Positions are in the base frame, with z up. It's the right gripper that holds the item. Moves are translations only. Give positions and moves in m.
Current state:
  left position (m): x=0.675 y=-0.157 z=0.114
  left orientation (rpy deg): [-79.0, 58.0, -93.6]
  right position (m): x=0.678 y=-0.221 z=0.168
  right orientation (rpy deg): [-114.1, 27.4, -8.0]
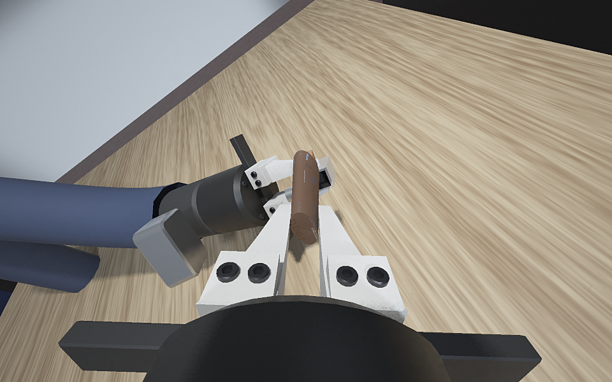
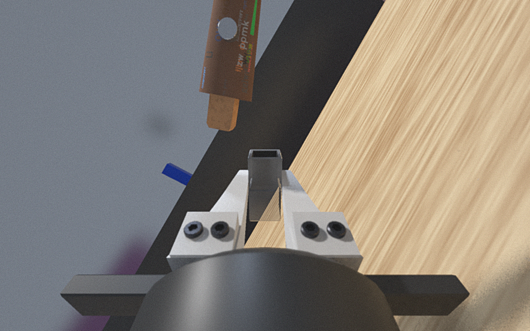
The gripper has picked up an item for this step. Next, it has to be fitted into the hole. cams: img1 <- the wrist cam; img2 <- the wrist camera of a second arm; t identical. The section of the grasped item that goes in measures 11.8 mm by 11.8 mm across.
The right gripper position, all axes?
x=0.678 y=-0.221 z=0.168
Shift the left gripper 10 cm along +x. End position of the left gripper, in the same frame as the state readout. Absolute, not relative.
x=0.775 y=-0.157 z=0.114
